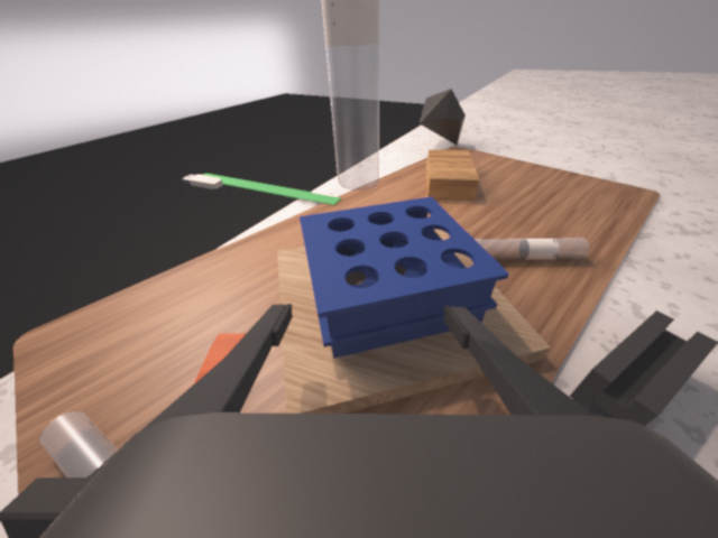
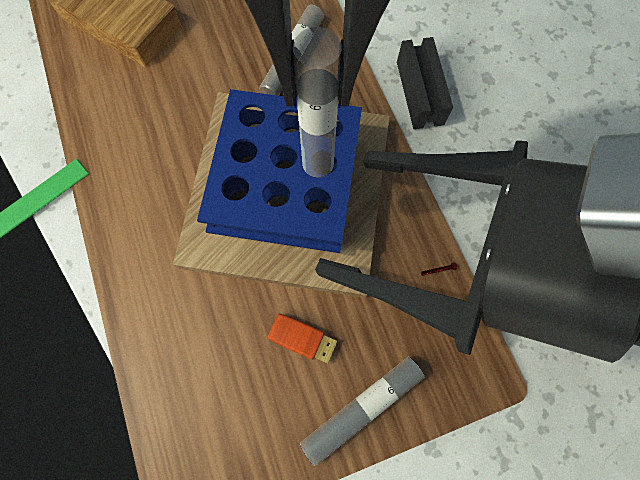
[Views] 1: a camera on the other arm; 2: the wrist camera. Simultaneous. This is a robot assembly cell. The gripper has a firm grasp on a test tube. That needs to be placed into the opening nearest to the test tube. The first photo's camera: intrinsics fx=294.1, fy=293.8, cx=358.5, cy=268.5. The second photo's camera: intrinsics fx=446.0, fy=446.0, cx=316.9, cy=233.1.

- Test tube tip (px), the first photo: (358, 182)
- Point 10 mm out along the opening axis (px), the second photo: (317, 192)
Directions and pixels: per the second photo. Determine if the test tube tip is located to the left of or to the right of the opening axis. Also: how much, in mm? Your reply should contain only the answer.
0.1 mm right
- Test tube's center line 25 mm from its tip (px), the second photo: (317, 136)
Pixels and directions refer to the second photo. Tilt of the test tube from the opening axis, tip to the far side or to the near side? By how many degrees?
0 deg
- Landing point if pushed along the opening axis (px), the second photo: (318, 199)
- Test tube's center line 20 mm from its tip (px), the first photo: (356, 121)
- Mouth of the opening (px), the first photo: (361, 276)
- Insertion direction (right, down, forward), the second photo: [0.00, 0.30, 0.95]
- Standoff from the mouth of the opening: 44.0 mm
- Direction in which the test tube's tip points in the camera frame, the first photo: [0.04, 0.77, 0.63]
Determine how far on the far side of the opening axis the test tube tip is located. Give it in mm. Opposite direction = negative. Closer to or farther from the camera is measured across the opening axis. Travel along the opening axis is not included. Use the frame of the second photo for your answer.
0.2
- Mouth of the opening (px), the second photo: (317, 199)
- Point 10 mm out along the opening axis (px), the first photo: (361, 258)
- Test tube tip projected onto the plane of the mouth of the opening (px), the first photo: (362, 276)
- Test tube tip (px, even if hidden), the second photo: (318, 164)
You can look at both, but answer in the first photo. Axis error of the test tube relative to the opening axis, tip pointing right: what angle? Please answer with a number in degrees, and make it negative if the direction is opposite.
0
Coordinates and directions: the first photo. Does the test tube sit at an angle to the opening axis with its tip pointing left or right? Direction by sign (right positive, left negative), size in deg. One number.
0
